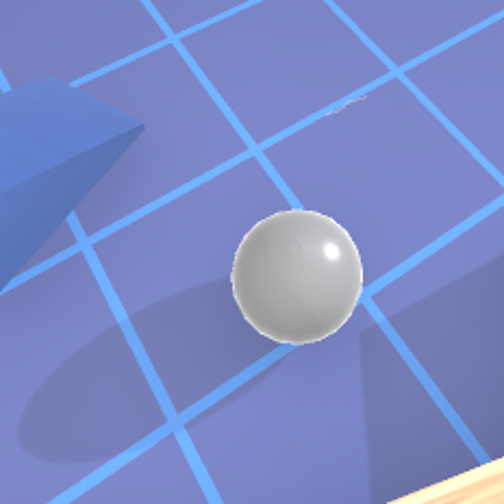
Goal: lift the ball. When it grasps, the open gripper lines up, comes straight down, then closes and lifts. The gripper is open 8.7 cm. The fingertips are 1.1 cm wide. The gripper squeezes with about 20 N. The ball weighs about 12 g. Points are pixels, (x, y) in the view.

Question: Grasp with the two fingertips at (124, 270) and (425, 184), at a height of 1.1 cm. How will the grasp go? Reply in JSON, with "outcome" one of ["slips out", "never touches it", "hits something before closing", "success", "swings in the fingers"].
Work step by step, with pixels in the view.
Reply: Way in: clear.
The fingers overlap it by 1.7 cm from their tips.
They meet a corner or a slope.
That's too steep for friction to hold.
Answer: {"outcome": "slips out"}
